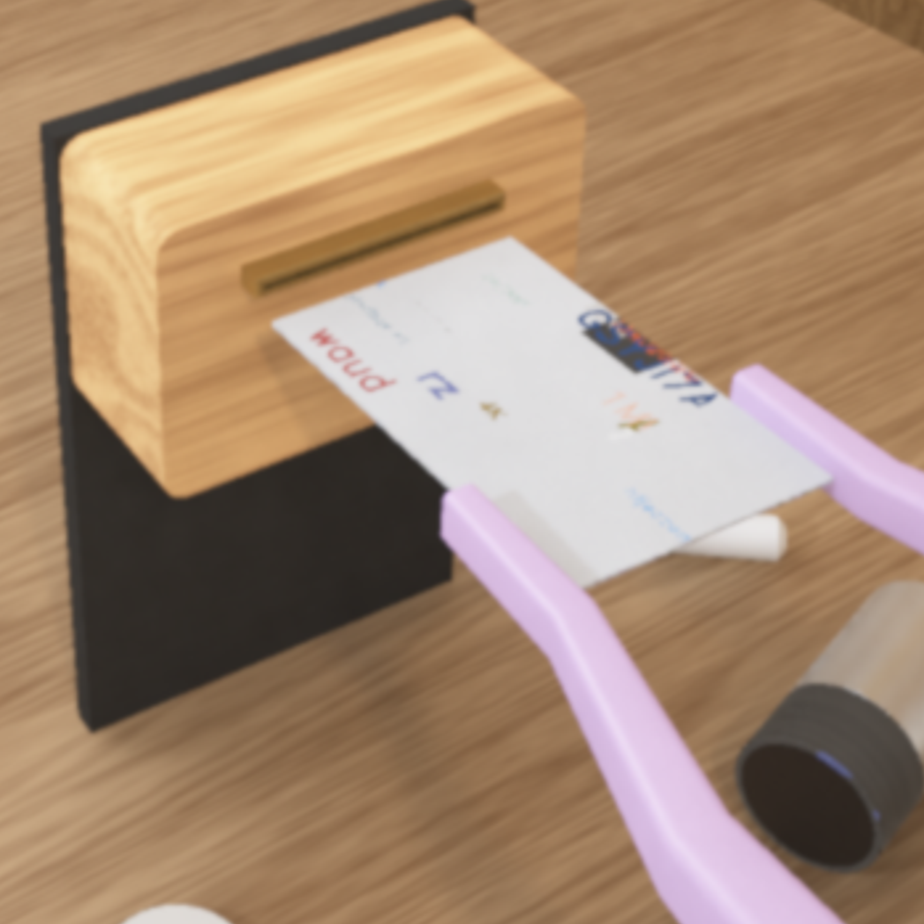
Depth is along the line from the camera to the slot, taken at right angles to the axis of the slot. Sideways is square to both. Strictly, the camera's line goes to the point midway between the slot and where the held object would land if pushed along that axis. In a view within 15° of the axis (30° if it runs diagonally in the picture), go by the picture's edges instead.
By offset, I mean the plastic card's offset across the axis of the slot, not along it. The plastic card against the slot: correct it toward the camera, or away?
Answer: away
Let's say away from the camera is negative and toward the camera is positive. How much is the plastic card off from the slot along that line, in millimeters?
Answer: +3.0 mm
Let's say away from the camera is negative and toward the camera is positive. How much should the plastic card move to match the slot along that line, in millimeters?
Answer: -3.0 mm
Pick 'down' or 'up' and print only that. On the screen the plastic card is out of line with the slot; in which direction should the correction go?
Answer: up
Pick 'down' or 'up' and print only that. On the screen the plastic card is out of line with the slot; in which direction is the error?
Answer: down
